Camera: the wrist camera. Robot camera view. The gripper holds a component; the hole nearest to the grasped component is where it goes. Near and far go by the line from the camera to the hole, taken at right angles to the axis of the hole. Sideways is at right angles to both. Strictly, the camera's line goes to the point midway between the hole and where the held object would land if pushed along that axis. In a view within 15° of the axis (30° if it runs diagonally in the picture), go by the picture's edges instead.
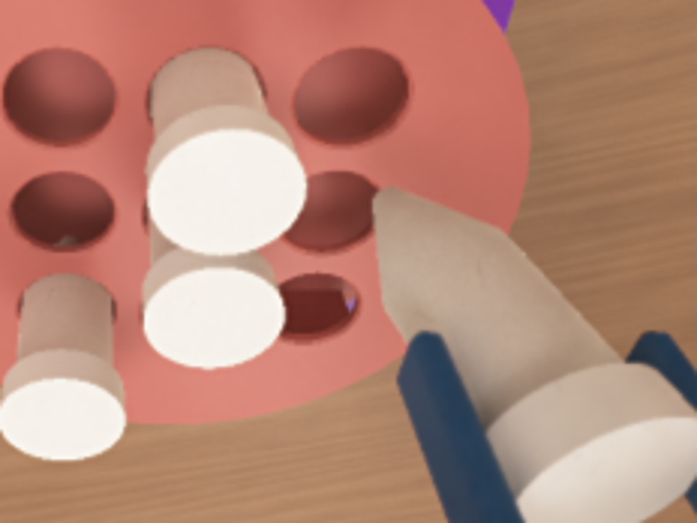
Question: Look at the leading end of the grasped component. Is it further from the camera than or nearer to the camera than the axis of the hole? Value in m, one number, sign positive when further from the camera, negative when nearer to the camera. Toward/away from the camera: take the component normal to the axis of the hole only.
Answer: +0.0059

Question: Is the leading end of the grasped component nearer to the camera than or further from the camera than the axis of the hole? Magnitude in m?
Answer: further, 0.0059 m

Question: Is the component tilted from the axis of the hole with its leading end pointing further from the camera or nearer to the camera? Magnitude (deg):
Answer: nearer, 7°

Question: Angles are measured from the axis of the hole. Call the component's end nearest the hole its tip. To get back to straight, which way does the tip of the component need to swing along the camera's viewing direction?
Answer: Away from the camera
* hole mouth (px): (352, 100)
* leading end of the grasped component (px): (386, 199)
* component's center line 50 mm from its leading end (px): (549, 407)
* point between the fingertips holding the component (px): (526, 354)
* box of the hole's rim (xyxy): [294, 49, 410, 147]
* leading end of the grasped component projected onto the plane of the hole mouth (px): (349, 124)
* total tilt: 11°
